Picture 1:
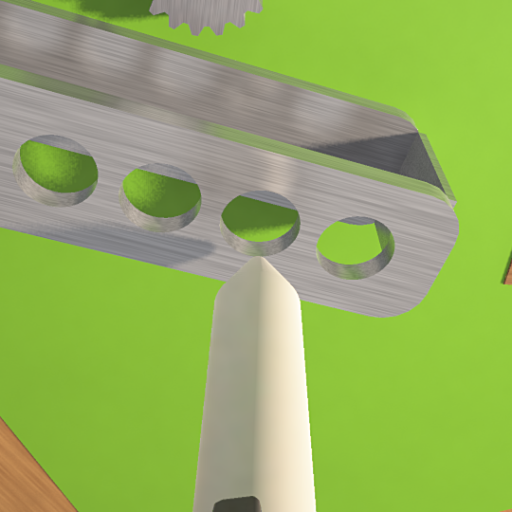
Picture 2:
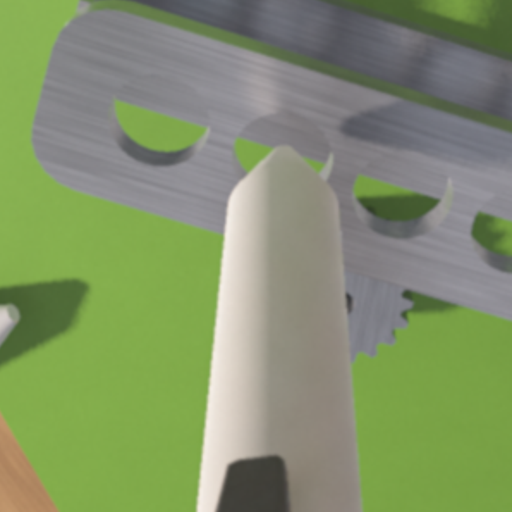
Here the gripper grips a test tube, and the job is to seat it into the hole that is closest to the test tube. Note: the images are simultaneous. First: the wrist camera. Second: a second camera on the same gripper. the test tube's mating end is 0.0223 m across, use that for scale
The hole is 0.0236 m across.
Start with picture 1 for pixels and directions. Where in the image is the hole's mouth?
[260, 224]

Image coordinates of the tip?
[257, 264]

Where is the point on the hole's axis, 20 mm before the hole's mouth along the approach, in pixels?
[261, 267]

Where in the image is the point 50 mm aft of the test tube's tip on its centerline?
[256, 390]

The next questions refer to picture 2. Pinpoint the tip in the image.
[284, 156]

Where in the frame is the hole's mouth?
[281, 158]

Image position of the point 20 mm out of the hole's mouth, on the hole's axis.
[278, 204]

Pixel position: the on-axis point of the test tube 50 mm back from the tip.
[282, 318]

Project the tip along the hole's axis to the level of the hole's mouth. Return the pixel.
[285, 134]

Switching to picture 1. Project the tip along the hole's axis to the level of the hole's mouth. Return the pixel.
[257, 242]

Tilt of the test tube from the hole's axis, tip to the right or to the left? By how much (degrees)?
Right, 1.2°

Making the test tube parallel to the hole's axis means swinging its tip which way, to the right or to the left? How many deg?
Left, 1.2°

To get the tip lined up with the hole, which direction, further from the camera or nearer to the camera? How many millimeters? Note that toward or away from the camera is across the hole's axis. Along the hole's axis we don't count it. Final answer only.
Nearer, 6.4 mm

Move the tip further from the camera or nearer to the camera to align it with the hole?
Nearer

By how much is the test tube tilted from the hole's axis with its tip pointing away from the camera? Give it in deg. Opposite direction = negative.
+5.0

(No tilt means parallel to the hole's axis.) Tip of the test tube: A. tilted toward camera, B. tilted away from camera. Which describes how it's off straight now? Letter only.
B

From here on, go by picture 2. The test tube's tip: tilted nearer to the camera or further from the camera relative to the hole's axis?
Nearer
